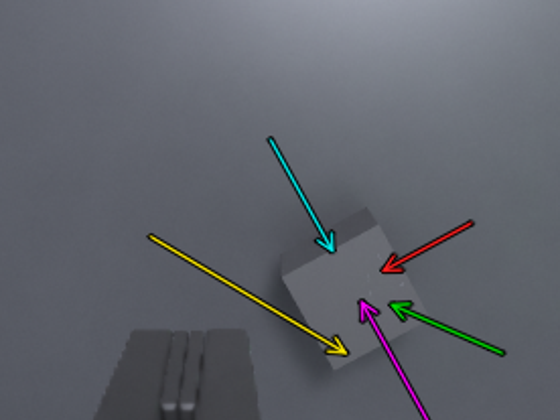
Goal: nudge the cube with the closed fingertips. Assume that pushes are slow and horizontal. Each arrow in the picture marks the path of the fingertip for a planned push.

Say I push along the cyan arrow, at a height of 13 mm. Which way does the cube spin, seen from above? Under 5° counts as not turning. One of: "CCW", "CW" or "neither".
neither
